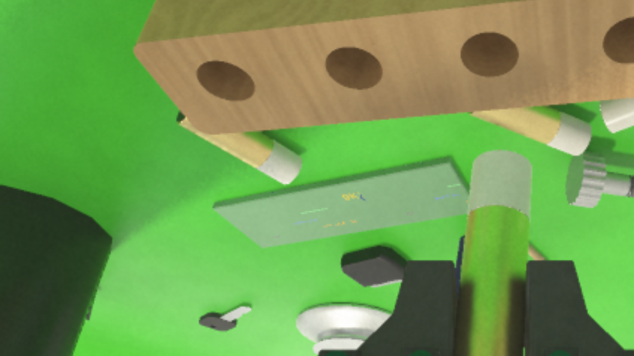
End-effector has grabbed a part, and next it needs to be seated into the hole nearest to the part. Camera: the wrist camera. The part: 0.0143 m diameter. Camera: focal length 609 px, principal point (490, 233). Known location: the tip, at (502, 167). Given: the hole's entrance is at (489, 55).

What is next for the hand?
Swing the part's back end 3° right, pivoting on its tip. Move the part 3.6 mm left and 1.2 mm farther from the camera. Then guide it straight in.
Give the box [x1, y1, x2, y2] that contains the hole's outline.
[460, 32, 518, 77]
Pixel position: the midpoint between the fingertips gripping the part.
(490, 284)
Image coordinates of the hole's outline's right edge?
(518, 55)
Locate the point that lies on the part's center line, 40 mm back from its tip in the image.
(490, 325)
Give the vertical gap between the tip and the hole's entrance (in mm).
39.3 mm
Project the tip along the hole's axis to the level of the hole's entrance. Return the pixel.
(502, 52)
